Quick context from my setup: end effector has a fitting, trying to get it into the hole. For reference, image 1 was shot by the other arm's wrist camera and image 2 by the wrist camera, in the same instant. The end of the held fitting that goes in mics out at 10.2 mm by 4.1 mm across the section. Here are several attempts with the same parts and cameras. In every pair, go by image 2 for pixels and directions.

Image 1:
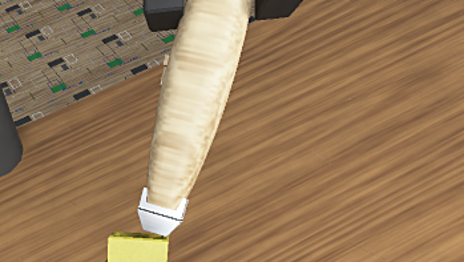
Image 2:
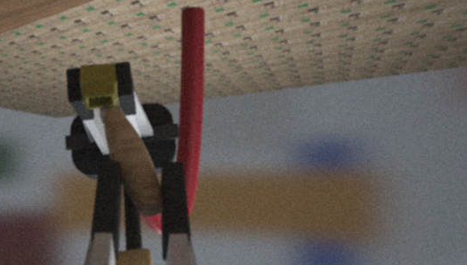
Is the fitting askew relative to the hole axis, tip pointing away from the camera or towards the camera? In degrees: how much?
Away, 2°
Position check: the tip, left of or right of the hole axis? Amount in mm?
Right, 4.0 mm
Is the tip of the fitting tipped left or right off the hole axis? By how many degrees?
Left, 12°

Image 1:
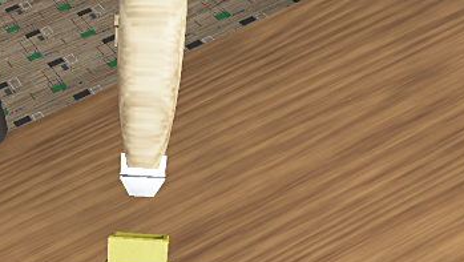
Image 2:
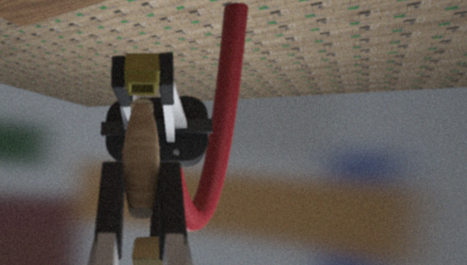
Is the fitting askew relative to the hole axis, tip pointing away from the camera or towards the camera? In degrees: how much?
0°
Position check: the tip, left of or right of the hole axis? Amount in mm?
0.0 mm
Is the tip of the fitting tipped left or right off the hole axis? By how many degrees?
0°

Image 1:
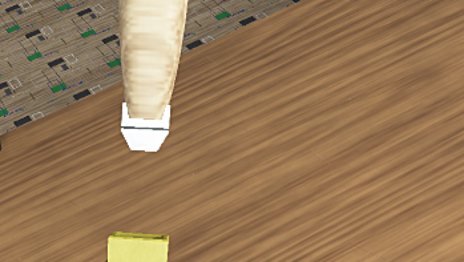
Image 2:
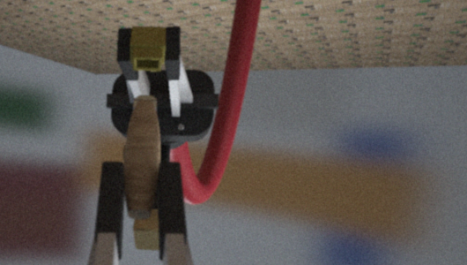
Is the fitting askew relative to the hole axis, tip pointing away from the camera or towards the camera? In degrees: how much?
Away, 2°
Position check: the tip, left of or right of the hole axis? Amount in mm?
Right, 0.2 mm
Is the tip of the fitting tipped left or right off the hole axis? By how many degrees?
0°

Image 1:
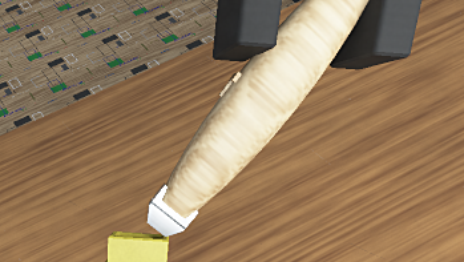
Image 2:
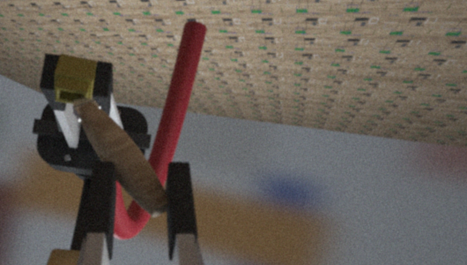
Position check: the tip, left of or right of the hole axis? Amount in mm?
Right, 3.9 mm
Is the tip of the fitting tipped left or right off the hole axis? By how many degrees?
Left, 35°
